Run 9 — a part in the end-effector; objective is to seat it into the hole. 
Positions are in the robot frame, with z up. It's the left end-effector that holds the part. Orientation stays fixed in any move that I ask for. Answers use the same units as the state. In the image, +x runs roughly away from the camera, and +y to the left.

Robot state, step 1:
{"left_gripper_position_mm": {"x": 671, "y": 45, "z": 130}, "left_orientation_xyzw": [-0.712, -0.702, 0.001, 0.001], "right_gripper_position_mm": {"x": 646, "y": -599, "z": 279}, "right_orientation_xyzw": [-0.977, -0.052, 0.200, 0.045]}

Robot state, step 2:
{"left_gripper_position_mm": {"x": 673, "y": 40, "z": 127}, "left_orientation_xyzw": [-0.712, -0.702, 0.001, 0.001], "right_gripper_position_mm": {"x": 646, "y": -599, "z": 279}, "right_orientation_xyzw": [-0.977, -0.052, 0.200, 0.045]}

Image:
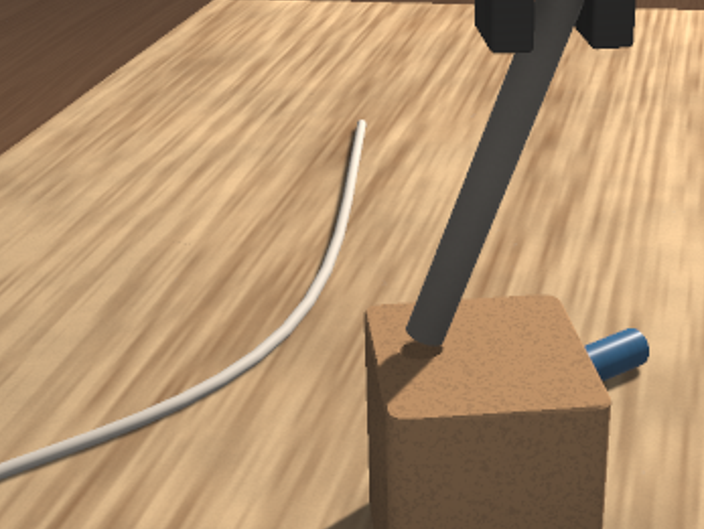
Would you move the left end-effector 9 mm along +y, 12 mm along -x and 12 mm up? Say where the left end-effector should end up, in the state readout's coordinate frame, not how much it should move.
{"x": 661, "y": 49, "z": 139}
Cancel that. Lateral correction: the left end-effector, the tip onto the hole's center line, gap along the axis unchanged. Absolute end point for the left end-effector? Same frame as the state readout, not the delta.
{"x": 674, "y": 41, "z": 127}
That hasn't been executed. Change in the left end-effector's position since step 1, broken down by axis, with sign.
{"x": 2, "y": -5, "z": -3}
